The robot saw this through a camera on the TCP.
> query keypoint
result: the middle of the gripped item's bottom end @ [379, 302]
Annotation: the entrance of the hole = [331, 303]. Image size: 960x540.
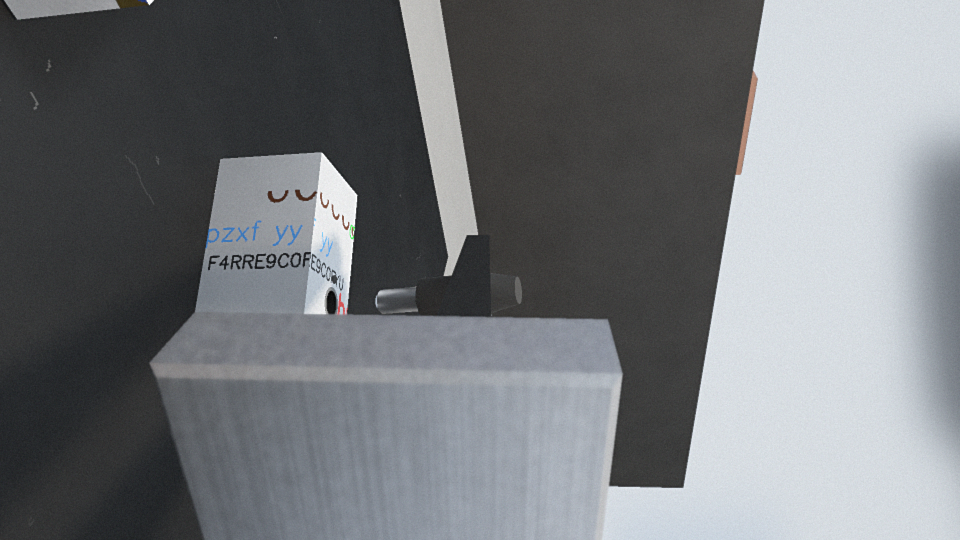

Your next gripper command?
Tilt the gripped item's rear end 3° toward the bottom of the picture and 9° to the far side, pivoting on its tip. Then slide it straight in.
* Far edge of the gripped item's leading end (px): [383, 302]
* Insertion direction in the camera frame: [-0.99, 0.03, 0.16]
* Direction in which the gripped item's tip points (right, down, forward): [-0.95, 0.09, 0.30]
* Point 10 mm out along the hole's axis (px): [372, 302]
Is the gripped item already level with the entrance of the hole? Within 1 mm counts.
No
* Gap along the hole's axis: 0.011 m
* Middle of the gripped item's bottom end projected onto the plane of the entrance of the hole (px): [331, 303]
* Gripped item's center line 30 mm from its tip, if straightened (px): [510, 298]
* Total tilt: 9°
